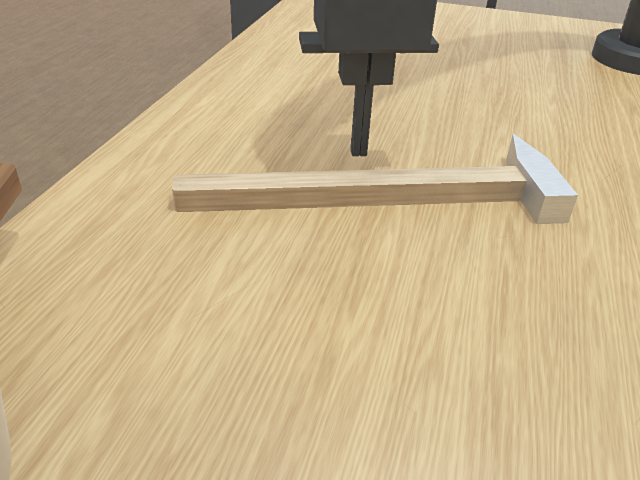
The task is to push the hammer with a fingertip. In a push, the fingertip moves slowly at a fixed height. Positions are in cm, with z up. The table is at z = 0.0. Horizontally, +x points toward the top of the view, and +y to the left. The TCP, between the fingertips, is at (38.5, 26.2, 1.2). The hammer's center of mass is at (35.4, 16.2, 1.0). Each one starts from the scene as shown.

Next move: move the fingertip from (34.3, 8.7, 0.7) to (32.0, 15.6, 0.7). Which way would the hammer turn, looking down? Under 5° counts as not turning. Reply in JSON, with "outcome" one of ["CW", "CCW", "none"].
{"outcome": "CW"}

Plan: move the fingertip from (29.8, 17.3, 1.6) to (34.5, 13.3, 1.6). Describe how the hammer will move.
It slides, and turns counterclockwise by about 25° (seen from above).

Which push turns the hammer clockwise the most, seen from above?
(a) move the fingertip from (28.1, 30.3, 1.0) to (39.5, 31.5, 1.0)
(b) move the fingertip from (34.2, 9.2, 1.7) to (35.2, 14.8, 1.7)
(a)

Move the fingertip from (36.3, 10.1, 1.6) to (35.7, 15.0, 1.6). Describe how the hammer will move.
It slides along with almost no turn.

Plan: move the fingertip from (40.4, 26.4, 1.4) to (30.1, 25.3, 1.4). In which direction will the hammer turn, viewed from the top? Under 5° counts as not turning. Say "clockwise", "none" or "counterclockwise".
counterclockwise

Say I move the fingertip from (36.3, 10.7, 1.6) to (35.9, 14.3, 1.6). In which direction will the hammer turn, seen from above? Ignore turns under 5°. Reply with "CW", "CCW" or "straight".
straight

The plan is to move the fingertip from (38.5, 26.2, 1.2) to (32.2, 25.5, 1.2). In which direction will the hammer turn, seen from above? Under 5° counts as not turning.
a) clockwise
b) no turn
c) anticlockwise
c

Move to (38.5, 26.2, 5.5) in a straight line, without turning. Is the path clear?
Yes.

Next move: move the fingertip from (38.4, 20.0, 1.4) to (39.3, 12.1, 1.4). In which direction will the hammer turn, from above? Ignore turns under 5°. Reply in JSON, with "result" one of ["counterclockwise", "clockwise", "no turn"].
{"result": "clockwise"}

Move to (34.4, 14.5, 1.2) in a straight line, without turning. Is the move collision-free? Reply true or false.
false
